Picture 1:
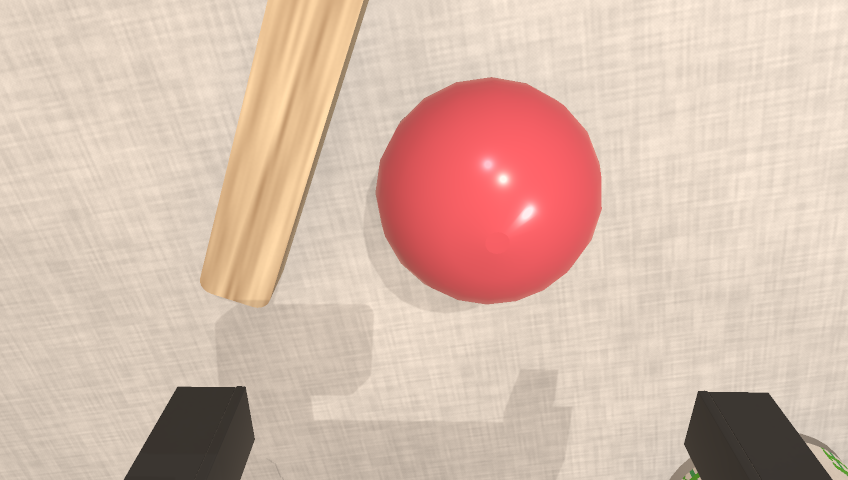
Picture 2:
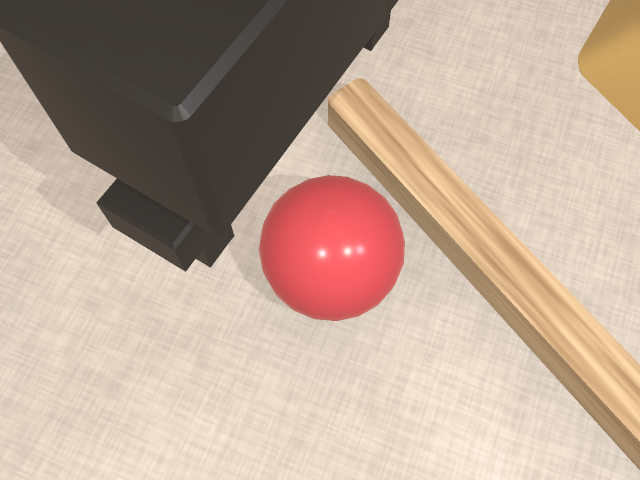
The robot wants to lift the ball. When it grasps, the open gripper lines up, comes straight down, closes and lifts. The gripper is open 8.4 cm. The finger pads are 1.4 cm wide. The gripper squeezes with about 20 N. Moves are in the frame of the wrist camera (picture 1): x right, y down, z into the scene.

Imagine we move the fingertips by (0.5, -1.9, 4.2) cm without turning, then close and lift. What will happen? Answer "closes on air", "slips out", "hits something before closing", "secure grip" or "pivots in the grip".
slips out

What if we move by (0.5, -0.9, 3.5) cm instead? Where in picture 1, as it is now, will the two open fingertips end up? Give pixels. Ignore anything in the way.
(310, 335) and (646, 338)

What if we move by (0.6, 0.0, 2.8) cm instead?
(311, 378) and (662, 381)

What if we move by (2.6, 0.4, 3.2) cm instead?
(392, 390) and (734, 393)

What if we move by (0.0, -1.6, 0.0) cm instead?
(251, 330) and (689, 334)

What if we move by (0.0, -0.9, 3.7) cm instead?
(293, 336) and (624, 339)

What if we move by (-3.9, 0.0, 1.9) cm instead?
(102, 387) and (475, 391)
